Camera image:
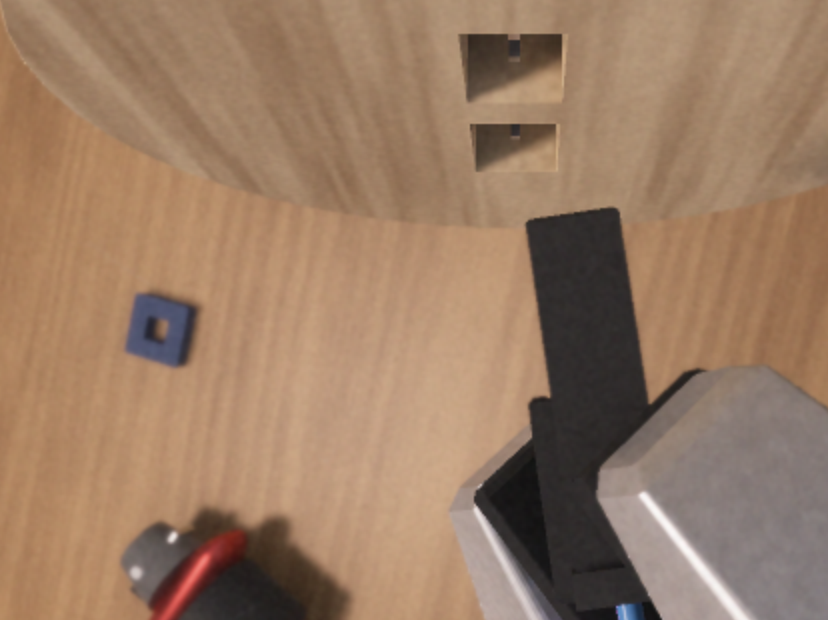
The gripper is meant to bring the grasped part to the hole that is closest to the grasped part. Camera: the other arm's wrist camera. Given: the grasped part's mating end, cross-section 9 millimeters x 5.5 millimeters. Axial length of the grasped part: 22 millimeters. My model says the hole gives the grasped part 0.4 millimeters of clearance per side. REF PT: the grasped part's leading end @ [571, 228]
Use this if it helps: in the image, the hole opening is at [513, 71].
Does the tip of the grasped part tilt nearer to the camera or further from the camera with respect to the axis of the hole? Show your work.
If it were straight, the grasped part would be seen about 73° from end-on
It's seen about 78° from end-on
Its tail end leans 78 - 73 = 5° further from the camera, so its tip points nearer to the camera
Answer: Nearer

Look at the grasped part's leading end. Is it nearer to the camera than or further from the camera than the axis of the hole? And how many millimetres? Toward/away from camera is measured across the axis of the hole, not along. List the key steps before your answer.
Tip at [571, 228], hole at [513, 71]
Gap along the axis ≈ 9.1 mm
Pushed straight in, it lands at [570, 90]
Its miss has a component of 19.9 px further from the camera
Scale that way ≈ 6.8 px/mm
Offset = 19.9 / 6.8 = 2.9 mm
Answer: Further, 2.9 mm

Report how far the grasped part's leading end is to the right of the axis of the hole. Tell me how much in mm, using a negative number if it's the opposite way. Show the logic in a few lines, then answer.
Tip at [571, 228], hole at [513, 71]
Gap along the axis ≈ 9.1 mm
Pushed straight in, it lands at [570, 90]
Its miss has a component of 56.5 px to the right
Scale that way ≈ 16.08 px/mm
Offset = 56.5 / 16.08 = 3.5 mm
Answer: +3.5

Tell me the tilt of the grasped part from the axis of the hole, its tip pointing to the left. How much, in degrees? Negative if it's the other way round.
+8

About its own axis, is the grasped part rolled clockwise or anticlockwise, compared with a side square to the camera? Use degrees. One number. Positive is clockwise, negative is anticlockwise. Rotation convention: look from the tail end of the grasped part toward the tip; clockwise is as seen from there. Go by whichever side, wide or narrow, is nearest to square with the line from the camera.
+2

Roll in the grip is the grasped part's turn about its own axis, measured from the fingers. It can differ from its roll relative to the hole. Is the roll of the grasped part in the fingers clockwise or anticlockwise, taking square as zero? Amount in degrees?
Anticlockwise, 31°
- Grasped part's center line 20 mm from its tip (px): [620, 552]
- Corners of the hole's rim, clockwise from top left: [458, 34], [567, 34], [562, 103], [467, 103]
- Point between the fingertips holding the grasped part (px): [580, 433]
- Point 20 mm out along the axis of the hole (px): [513, 396]
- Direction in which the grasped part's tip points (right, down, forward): [-0.14, -0.98, 0.12]
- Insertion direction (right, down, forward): [0.00, -0.98, 0.19]
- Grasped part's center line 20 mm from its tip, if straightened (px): [574, 557]
